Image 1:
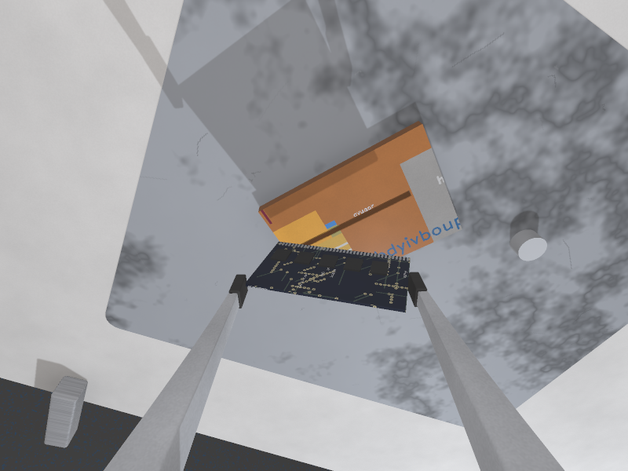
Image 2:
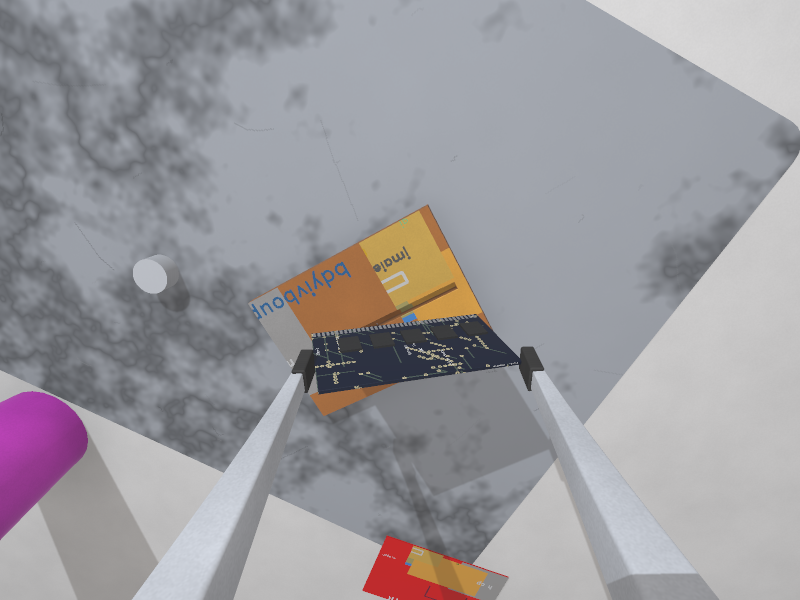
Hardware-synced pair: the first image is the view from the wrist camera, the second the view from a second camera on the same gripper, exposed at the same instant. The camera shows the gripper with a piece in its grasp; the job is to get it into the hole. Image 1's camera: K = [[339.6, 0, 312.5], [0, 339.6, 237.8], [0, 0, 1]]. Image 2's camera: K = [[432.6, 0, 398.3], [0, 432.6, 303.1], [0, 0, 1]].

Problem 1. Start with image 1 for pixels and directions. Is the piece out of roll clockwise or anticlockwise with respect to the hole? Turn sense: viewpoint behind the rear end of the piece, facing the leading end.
Clockwise
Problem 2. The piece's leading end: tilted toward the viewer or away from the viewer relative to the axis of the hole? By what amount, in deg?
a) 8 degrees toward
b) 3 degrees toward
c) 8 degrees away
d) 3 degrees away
c
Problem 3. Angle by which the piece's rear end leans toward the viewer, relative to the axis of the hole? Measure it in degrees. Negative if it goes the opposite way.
8
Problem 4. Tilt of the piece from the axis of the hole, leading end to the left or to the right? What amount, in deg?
17 degrees right
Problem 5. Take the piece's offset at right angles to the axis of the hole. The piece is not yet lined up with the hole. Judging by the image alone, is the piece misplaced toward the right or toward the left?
Toward the left
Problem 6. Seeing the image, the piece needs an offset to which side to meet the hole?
The right
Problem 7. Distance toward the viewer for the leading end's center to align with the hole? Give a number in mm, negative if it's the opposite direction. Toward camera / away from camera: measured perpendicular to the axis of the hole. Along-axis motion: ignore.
4.5
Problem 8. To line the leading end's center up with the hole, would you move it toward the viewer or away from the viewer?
Toward
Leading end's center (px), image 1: [341, 250]
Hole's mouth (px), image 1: [350, 222]
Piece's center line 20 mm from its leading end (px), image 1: [333, 267]
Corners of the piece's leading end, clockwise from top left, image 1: [281, 241], [407, 257], [406, 259], [281, 243]
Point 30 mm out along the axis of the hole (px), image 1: [357, 247]
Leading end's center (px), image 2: [396, 324]
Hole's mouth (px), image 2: [385, 320]
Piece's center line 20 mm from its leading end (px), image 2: [407, 344]
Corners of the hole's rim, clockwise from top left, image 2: [319, 348], [454, 282], [457, 289], [322, 354]
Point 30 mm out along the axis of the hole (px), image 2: [378, 343]
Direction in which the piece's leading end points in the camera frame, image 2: [-0.23, -0.37, 0.90]
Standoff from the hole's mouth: 22.2 mm
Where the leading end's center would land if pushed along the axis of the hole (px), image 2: [400, 308]
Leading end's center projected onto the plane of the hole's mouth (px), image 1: [337, 231]
